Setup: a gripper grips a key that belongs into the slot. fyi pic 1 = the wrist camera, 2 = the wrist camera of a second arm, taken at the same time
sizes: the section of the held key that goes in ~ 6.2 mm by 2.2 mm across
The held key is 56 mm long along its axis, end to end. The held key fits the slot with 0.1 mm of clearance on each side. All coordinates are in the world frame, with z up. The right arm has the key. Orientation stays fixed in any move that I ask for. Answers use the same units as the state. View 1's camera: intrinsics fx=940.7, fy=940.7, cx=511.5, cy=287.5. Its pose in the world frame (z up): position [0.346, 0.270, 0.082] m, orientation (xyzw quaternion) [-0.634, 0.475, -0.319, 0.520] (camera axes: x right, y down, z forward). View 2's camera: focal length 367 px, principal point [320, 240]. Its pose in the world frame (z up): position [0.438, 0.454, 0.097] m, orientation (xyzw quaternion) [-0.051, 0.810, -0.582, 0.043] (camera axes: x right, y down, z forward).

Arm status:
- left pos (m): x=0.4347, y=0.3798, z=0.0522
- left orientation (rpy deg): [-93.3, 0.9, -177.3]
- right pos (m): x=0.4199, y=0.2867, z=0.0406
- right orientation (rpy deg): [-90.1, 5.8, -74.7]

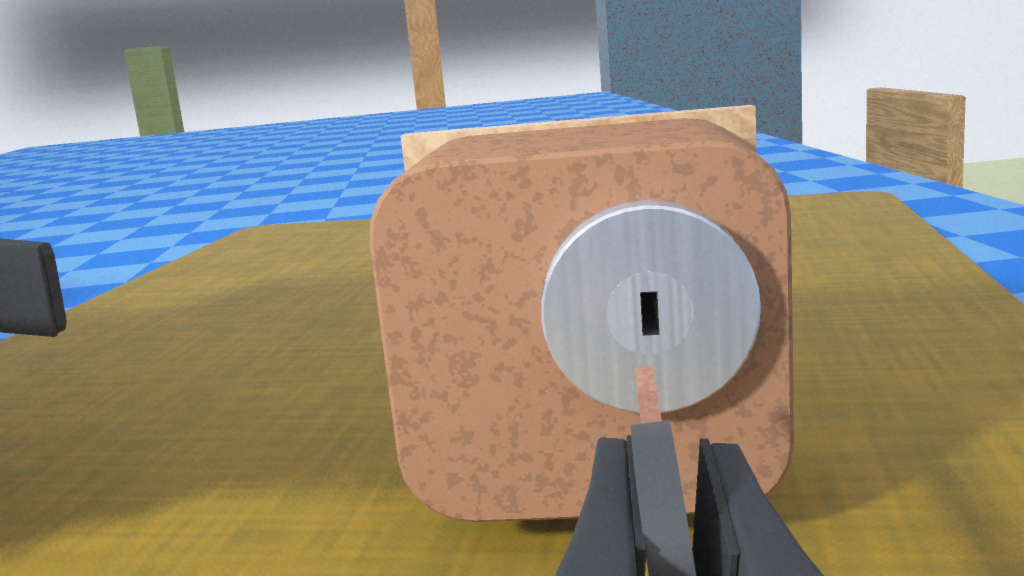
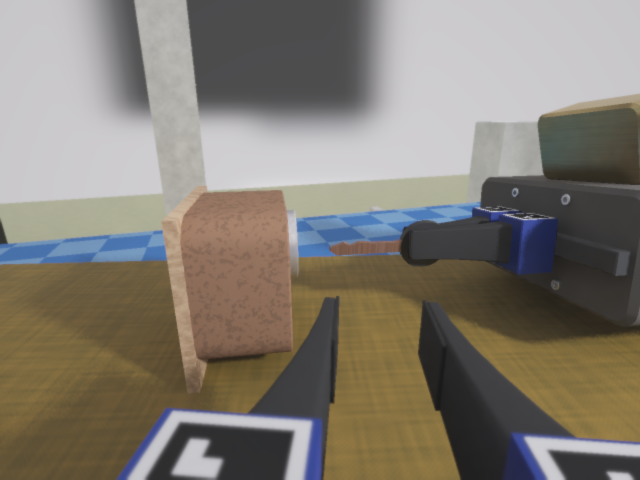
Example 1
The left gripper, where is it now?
x=0.4347, y=0.3798, z=0.0522

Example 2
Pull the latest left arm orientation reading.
[-93.3, 0.9, -177.3]
